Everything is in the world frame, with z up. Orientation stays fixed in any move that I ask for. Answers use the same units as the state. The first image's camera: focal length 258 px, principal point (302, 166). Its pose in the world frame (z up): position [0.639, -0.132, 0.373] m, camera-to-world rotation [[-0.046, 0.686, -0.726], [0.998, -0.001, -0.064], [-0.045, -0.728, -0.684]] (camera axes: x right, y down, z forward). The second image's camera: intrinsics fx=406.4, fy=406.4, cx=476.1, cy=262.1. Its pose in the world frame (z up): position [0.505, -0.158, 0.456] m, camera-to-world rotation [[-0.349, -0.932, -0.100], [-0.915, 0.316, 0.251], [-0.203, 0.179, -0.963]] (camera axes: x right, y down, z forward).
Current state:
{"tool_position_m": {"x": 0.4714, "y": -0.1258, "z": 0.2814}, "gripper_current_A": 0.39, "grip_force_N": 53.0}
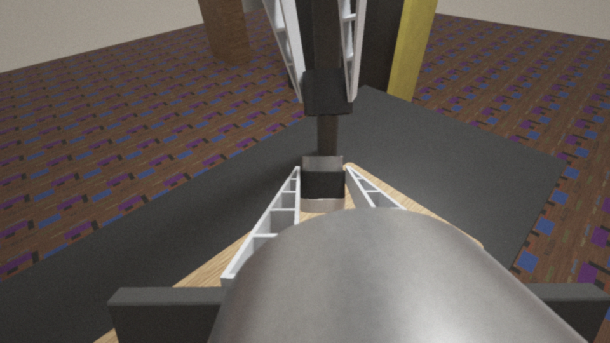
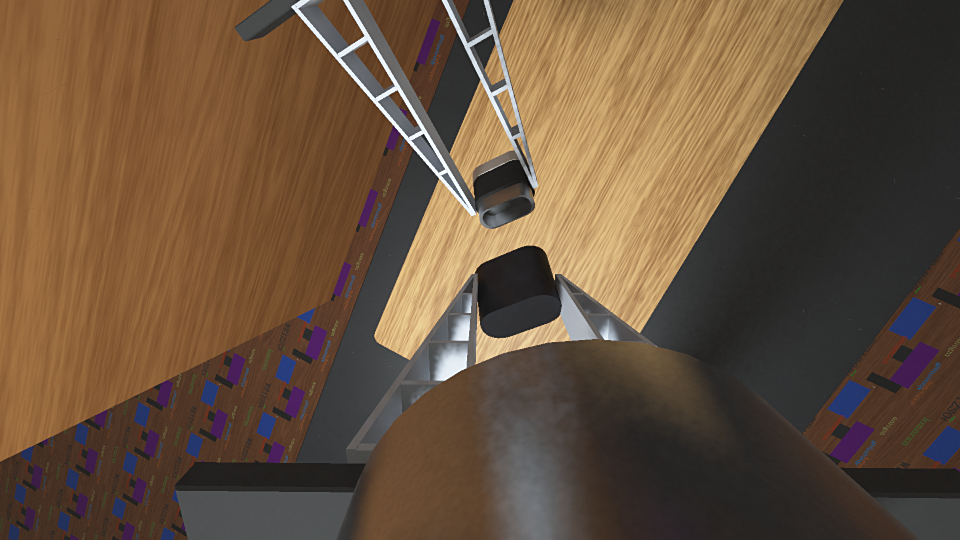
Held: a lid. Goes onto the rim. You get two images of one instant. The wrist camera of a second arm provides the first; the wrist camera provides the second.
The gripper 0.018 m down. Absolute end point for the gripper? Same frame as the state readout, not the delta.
{"x": 0.4714, "y": -0.1258, "z": 0.2634}
